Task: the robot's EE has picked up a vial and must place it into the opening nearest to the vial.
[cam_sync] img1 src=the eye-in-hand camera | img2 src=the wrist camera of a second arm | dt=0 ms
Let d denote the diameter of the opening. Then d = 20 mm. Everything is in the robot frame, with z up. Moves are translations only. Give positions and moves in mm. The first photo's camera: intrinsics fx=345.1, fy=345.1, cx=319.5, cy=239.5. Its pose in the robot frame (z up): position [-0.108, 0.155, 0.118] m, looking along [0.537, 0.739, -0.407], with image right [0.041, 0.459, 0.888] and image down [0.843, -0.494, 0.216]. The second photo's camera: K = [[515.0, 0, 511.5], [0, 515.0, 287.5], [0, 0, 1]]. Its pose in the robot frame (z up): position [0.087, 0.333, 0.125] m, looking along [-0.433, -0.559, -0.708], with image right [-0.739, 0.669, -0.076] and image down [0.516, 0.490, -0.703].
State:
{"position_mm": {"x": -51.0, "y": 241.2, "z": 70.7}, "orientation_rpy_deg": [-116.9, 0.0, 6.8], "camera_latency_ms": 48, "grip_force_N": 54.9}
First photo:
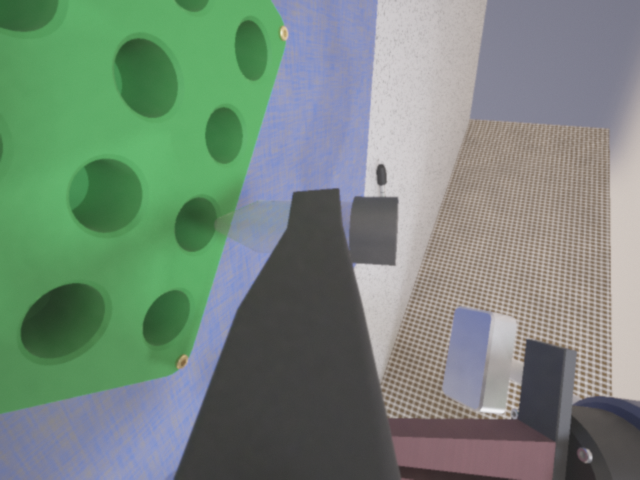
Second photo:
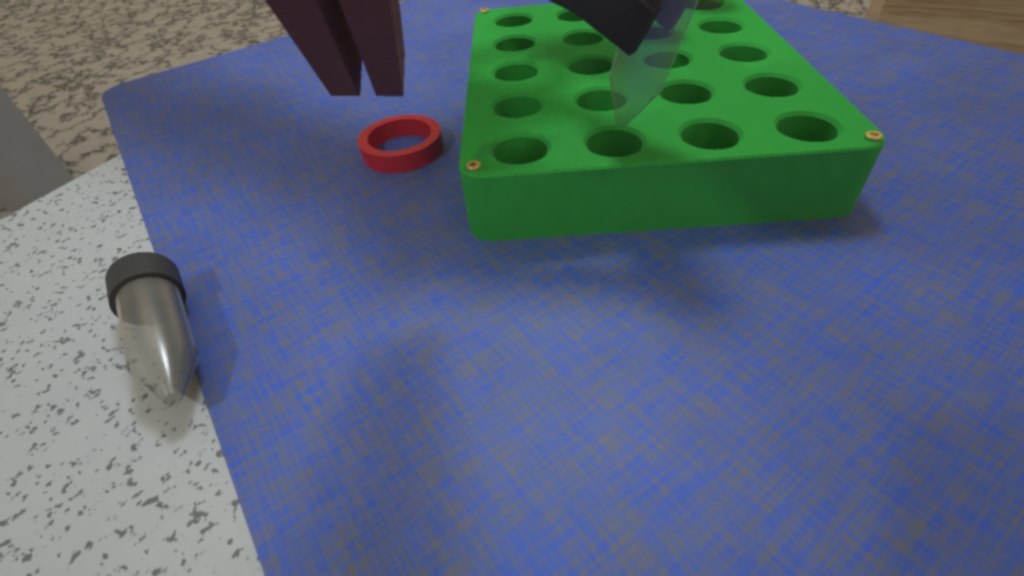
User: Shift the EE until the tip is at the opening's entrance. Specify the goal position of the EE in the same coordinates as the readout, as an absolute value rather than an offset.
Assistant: {"x": -50.0, "y": 239.5, "z": 63.6}
